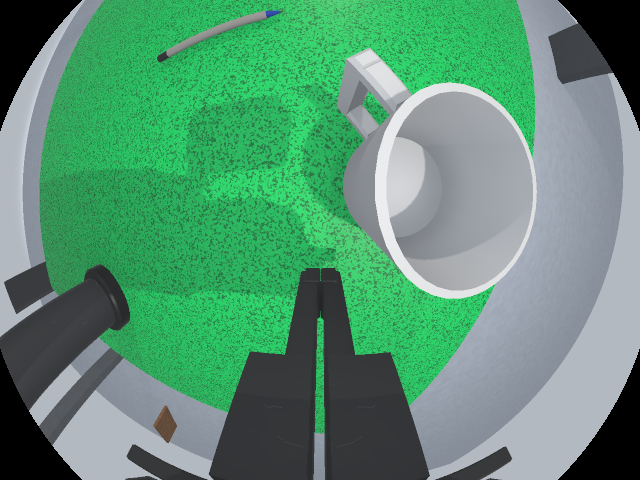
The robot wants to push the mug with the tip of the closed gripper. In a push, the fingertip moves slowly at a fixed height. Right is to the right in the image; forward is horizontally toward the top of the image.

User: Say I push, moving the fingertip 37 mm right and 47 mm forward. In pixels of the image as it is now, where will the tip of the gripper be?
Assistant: (386, 209)

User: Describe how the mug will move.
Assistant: It slides along with almost no turn.

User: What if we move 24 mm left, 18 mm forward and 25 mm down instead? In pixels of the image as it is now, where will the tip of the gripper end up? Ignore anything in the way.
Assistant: (286, 247)
